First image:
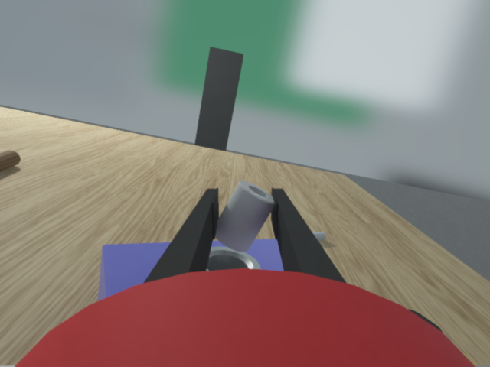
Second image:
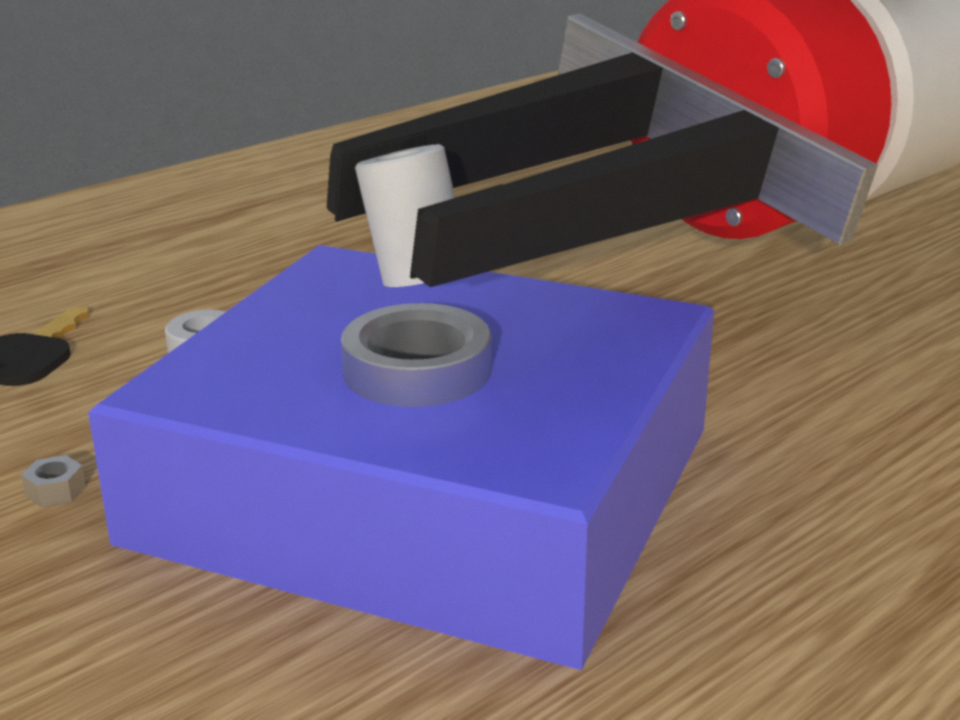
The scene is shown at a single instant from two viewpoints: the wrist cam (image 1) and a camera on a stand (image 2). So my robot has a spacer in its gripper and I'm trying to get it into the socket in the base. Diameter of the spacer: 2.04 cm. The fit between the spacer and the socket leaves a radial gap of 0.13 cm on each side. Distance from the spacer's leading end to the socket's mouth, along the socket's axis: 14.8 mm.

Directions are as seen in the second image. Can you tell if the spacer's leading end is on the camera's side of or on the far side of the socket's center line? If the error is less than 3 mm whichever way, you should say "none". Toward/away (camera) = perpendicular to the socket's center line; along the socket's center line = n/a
none
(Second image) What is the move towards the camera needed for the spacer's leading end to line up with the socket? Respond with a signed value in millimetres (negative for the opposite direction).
0.6
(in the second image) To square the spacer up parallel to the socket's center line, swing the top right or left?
right
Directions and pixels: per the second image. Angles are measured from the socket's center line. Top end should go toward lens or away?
toward
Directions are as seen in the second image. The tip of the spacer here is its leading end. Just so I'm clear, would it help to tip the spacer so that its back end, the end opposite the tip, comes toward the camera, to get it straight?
Yes
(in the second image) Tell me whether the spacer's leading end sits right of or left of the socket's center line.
right
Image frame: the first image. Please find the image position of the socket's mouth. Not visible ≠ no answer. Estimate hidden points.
[228, 263]
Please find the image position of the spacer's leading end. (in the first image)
[230, 239]
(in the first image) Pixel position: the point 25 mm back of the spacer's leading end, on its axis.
[255, 196]
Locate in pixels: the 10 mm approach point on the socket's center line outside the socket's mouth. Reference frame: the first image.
[231, 245]
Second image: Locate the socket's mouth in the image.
[416, 333]
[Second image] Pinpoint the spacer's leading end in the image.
[426, 274]
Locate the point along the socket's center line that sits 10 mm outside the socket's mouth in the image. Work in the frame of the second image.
[415, 294]
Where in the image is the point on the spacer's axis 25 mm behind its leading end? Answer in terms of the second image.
[401, 167]
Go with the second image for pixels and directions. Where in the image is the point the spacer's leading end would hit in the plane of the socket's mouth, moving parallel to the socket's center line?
[428, 332]
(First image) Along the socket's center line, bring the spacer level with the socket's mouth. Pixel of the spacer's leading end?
[225, 265]
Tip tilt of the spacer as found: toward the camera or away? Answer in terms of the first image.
As found, the tip is tilted 2° toward the camera.
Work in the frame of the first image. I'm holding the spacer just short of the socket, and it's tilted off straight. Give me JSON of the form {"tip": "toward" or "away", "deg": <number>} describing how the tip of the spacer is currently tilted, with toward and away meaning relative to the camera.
{"tip": "toward", "deg": 2}
